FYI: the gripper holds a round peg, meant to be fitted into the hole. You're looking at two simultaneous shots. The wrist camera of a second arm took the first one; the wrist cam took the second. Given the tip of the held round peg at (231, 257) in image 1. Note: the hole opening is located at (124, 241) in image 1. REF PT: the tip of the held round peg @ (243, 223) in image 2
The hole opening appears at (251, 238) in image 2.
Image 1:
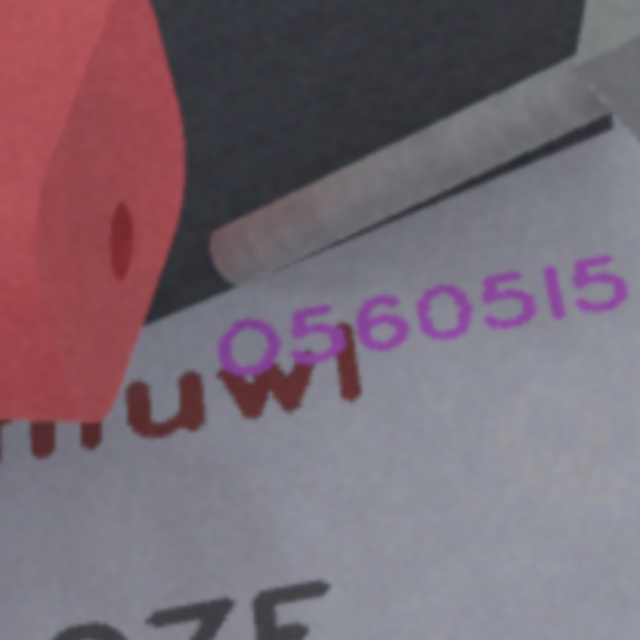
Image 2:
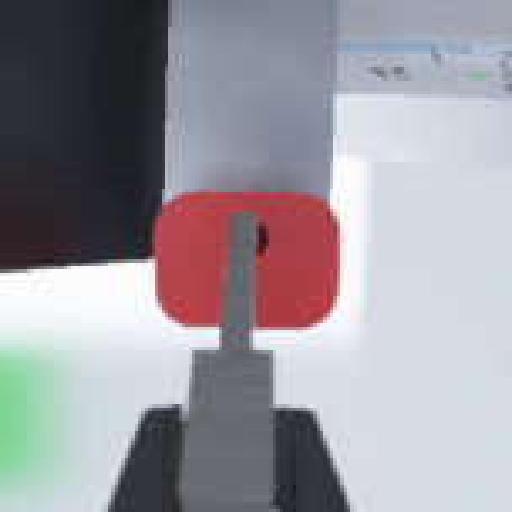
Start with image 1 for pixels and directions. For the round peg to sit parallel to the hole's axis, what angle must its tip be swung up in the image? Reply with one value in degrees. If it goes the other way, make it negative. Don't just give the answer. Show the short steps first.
Tip at (231, 257)
30 mm back along its center line: (494, 131)
If it were straight, that would be at (560, 267)
The difference has a component of 131.5 px up in the image
At about 11.51 px/mm, that's 131.5 / 11.51 = 11.4 mm
Its back end leans asin(11.4 / 30) = 22° that way, so its tip points down in the image
So: 22
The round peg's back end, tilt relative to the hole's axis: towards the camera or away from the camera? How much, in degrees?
Towards, 22°
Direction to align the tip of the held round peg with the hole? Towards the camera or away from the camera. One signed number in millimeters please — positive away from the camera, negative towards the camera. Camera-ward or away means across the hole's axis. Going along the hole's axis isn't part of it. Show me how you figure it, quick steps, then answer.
Tip at (231, 257), hole at (124, 241)
Gap along the axis ≈ 8.8 mm
Pushed straight in, it lands at (136, 254)
Its miss has a component of 12.5 px away from the camera
Scale that way ≈ 3.64 px/mm
Offset = 12.5 / 3.64 = 3.4 mm
So: -3.4
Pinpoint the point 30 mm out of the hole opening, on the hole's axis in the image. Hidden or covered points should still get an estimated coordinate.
(456, 251)
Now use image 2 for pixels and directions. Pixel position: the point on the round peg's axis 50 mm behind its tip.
(232, 406)
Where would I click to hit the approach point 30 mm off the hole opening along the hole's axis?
(252, 245)
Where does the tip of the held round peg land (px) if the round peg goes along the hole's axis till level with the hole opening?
(243, 222)
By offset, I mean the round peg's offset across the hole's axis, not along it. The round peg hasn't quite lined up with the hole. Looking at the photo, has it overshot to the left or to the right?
It has overshot to the left.
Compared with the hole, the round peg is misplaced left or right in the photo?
Left
